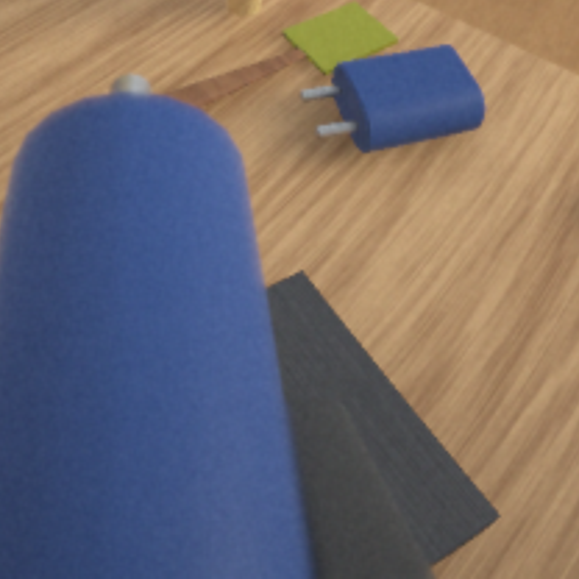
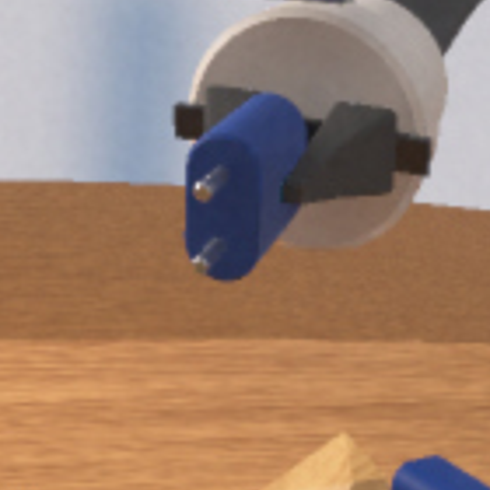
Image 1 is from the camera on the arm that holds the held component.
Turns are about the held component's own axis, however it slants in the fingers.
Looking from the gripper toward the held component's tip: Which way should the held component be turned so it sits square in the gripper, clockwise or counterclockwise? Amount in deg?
clockwise, 2°
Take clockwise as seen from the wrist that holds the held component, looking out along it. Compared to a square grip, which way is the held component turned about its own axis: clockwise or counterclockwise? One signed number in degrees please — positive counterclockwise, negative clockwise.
+2
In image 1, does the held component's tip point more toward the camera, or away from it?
away
